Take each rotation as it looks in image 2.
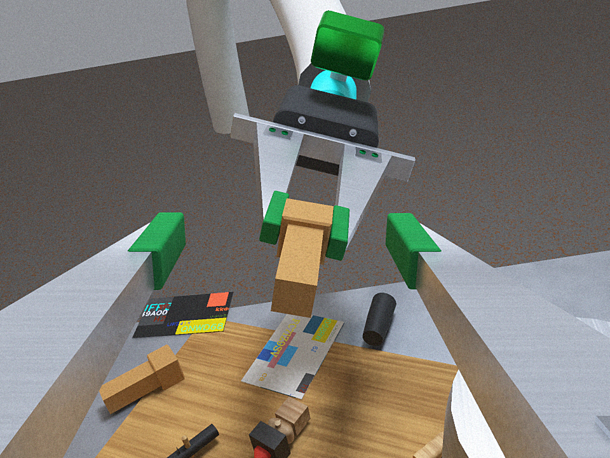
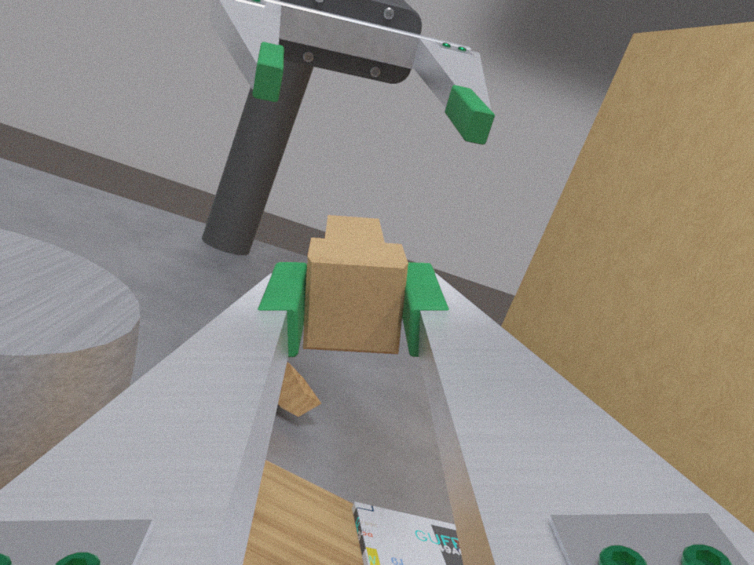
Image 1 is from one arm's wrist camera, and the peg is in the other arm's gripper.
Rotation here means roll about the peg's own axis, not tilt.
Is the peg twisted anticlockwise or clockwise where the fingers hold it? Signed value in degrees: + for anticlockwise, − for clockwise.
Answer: -4
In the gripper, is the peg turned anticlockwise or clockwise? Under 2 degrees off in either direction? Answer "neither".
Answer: clockwise
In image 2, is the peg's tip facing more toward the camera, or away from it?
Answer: away
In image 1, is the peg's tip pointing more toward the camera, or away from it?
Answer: toward
